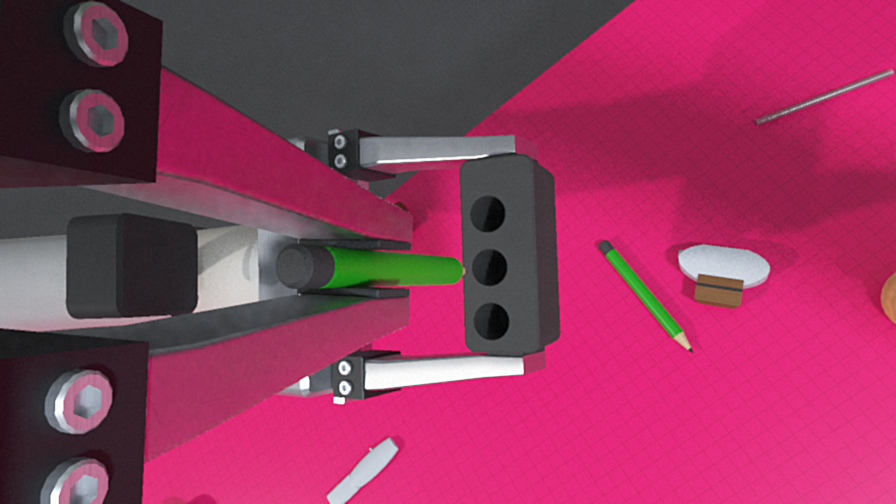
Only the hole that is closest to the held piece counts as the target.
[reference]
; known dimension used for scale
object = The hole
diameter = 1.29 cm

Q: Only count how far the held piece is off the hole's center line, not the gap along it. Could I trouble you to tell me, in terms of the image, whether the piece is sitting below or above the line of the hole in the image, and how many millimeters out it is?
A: Below, 1.5 mm
